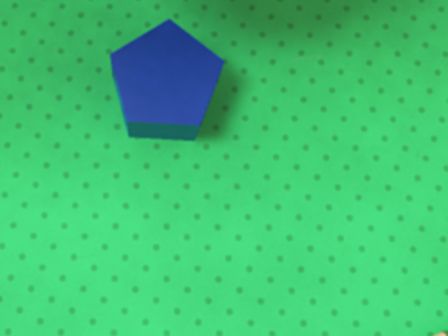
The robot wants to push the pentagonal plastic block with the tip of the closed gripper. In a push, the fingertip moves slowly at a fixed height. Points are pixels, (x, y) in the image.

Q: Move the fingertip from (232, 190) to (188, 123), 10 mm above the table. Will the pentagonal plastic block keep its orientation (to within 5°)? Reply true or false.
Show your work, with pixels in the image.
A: In the image, it goes mostly up.
The center of mass is at (165, 85).
The push's line passes through the center of mass.
Pushing up, through the center of mass, slides it with almost no turn.
Answer: true
